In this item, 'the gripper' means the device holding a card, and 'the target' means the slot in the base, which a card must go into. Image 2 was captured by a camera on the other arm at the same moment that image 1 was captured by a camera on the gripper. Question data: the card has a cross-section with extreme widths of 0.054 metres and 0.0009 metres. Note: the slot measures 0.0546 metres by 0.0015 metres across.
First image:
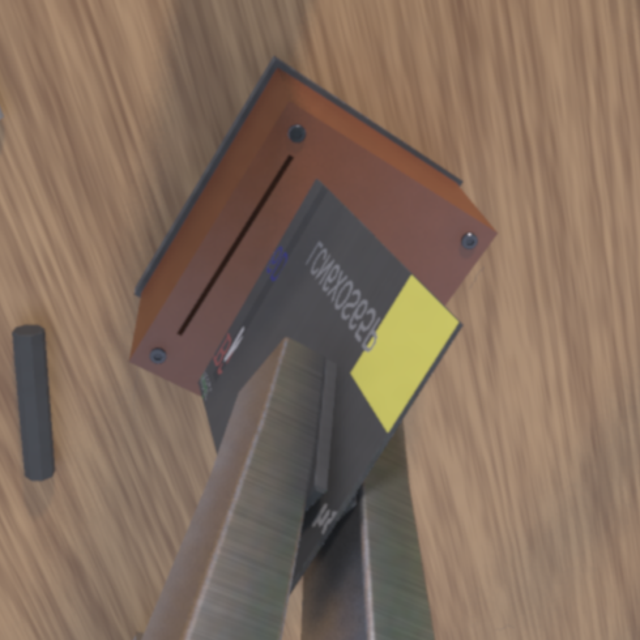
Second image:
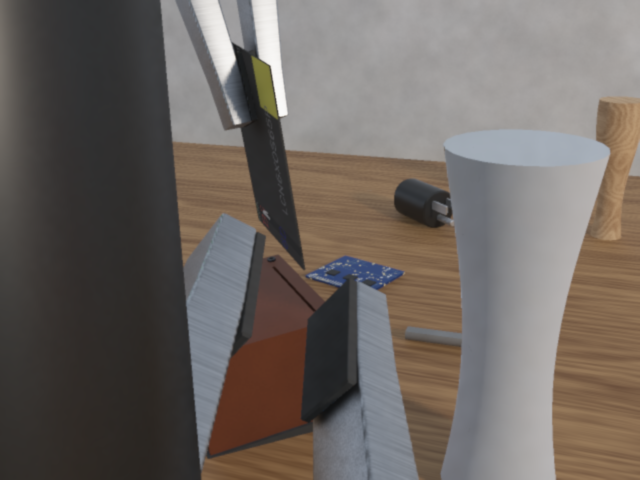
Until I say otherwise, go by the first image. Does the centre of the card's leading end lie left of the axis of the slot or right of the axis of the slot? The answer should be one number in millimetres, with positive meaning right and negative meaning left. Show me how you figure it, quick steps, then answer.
Tip at (256, 283), slot at (233, 248)
Gap along the axis ≈ 23.9 mm
Pushed straight in, it lands at (253, 246)
Its miss has a component of 19.8 px right
Scale that way ≈ 4.07 px/mm
Offset = 19.8 / 4.07 = 4.9 mm
Answer: 4.9
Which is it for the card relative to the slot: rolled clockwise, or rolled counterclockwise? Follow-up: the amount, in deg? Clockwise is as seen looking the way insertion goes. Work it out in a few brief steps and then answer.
Across its tip, its midline runs from (202, 377) to (314, 184)
Matched to the slot, that would run from (200, 376) to (316, 185)
So it's rolled about 1° counterclockwise
Answer: Counterclockwise, 1°
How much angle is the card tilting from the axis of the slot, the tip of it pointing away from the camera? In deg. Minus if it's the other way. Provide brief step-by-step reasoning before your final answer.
Tip at (256, 283)
50 mm back along its center line: (304, 377)
If it were straight, that would be at (268, 391)
The difference has a component of 10.4 px towards the camera
At about 4.98 px/mm, that's 10.4 / 4.98 = 2.1 mm
Its back end leans asin(2.1 / 50) = 2° that way, so its tip points away from the camera
Answer: 2
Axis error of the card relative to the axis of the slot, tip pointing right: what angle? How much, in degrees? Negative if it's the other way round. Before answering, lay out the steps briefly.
Tip at (256, 283)
50 mm back along its center line: (304, 377)
If it were straight, that would be at (268, 391)
The difference has a component of 37.3 px right
At about 5.7 px/mm, that's 37.3 / 5.7 = 6.5 mm
Its back end leans asin(6.5 / 50) = 7° that way, so its tip points left
Answer: -7
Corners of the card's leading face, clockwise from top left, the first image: (312, 183), (316, 185), (204, 378), (200, 376)
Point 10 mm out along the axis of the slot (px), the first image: (234, 263)
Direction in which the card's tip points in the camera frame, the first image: [-0.27, -0.38, 0.88]
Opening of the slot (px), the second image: (292, 287)
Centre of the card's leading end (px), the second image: (280, 243)
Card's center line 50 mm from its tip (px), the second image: (261, 137)
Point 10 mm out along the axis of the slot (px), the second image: (290, 267)
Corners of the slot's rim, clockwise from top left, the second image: (272, 267), (275, 266), (315, 310), (312, 311)
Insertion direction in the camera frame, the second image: [0.09, 0.92, 0.37]
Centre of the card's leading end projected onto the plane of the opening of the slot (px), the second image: (286, 291)
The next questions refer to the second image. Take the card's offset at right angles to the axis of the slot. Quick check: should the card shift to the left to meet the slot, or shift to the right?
It should shift to the right.
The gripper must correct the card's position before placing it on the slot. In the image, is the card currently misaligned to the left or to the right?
To the left
